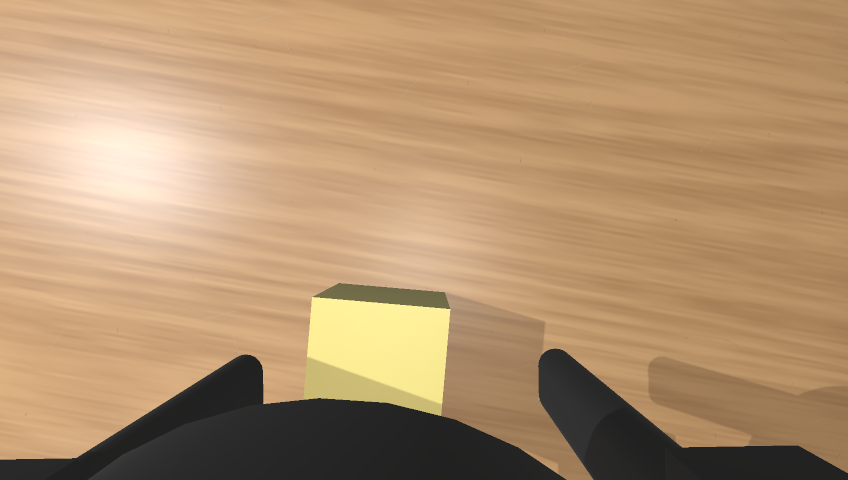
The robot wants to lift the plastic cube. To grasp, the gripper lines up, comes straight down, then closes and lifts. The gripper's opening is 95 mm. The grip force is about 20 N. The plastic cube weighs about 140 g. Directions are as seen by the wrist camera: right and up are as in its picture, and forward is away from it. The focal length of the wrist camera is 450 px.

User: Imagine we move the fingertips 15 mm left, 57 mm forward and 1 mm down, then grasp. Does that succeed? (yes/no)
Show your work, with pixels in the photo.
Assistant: Open fingertips: [276, 347] and [476, 343]
Their height above the table: 13 mm
Way in: clear.
The fingers overlap it by 41 mm from their tips.
Width at the pads: 53 mm
Once gripped, the pads press on it about 5° from head-on.
Weight: about 140 g
Center of mass: [382, 354], 1 mm horizontally from the middle of where it's gripped
The pads can hold that.
Answer: yes

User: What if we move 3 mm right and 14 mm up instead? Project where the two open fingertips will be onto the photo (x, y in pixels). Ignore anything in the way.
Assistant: [272, 345] and [544, 340]

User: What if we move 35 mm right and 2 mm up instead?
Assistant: [366, 379] and [638, 373]

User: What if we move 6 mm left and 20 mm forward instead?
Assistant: [269, 367] and [510, 363]

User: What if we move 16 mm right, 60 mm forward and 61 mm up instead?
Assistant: [342, 218] and [539, 214]

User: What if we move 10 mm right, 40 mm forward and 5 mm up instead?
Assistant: [320, 344] and [537, 340]

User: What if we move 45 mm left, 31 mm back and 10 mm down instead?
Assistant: [66, 455] and [404, 449]
